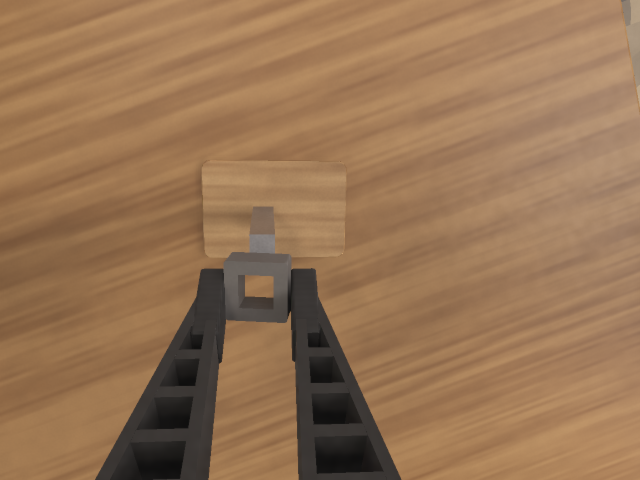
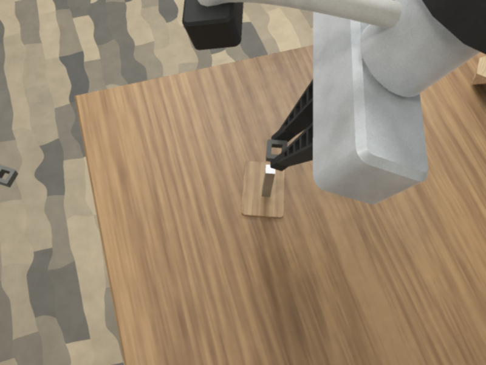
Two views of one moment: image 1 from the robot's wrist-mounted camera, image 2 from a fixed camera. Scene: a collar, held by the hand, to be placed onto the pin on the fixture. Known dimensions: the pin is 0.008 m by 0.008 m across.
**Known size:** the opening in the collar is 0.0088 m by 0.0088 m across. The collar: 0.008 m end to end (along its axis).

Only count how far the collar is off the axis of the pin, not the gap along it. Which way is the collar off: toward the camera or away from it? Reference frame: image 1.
Away from the camera, 1.8 mm.
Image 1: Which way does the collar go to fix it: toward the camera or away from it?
Toward the camera, 1.8 mm.
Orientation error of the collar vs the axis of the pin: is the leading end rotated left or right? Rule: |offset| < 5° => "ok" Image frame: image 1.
right
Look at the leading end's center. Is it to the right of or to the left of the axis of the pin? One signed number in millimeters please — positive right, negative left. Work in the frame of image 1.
0.1
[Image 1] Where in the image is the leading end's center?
(261, 281)
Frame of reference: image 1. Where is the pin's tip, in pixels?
(262, 247)
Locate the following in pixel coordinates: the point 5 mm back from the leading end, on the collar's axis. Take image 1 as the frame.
(257, 288)
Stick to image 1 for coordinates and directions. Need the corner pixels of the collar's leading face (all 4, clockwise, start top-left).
(231, 251), (291, 253), (291, 310), (232, 307)
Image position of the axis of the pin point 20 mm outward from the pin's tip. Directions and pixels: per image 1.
(261, 265)
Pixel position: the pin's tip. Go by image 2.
(270, 169)
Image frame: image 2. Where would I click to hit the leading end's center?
(275, 152)
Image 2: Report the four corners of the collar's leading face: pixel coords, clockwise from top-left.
(266, 142), (286, 144), (285, 162), (265, 161)
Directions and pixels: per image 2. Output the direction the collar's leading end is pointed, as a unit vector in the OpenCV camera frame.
[-0.05, 0.29, 0.95]
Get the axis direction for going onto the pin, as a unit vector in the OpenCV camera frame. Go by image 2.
[-0.04, 0.45, 0.89]
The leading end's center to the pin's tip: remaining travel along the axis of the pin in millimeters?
28.2 mm
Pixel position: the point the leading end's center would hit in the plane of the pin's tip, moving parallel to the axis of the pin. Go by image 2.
(272, 169)
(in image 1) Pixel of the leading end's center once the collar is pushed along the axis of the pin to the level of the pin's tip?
(262, 252)
